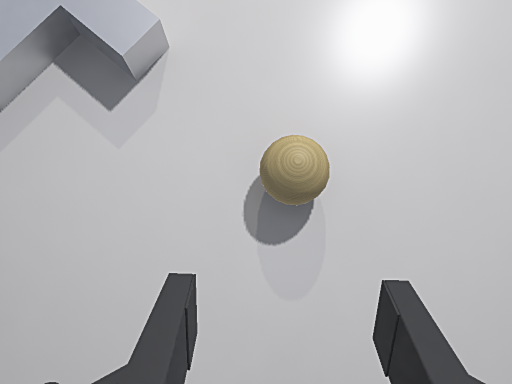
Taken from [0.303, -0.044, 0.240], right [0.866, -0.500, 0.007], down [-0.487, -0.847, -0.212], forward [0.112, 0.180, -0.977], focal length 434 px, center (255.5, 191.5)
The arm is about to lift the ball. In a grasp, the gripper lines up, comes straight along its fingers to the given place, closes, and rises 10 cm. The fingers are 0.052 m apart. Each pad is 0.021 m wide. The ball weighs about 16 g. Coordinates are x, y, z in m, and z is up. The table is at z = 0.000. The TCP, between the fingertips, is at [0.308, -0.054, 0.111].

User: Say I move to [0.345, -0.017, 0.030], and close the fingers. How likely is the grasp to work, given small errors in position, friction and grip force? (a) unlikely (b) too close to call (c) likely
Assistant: a
